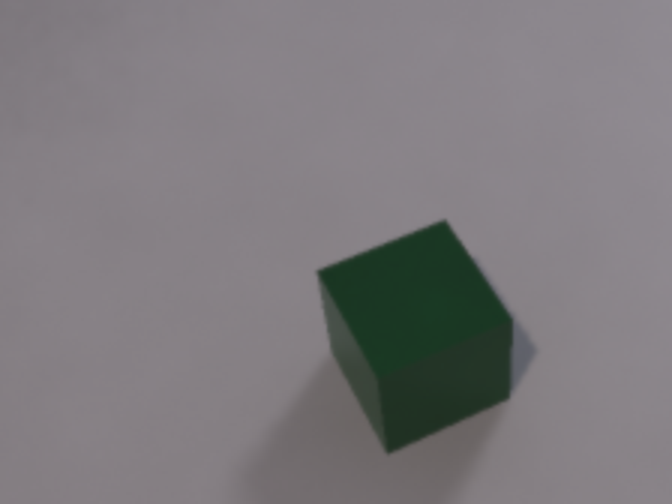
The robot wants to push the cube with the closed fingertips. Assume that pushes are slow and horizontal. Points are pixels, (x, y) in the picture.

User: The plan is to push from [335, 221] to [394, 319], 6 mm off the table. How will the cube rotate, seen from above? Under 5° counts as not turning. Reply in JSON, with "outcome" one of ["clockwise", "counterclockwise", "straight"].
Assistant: {"outcome": "straight"}
